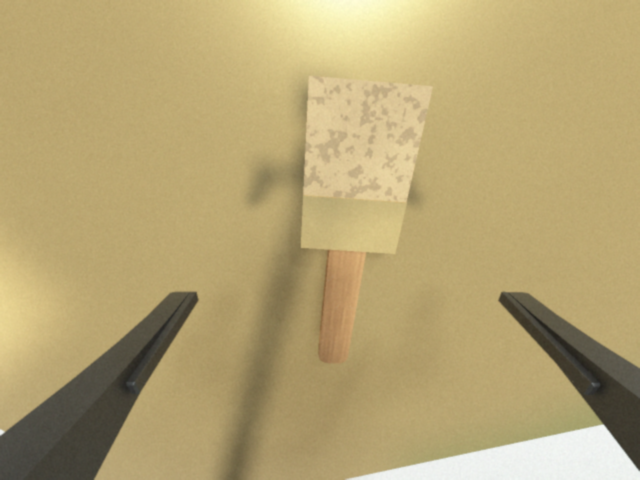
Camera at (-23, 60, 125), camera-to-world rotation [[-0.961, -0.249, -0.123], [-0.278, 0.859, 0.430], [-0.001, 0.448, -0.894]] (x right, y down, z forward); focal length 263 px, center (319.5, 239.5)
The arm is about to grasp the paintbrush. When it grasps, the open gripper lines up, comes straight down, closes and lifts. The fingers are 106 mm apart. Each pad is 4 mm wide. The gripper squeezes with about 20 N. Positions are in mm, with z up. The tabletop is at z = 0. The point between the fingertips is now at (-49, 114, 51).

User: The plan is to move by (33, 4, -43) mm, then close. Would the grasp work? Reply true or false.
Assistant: false

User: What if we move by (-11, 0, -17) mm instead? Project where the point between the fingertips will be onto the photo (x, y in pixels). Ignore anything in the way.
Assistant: (369, 275)

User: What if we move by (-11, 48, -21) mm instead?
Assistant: (335, 346)

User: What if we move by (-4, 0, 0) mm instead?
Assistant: (358, 298)

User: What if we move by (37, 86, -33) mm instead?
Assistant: (235, 357)
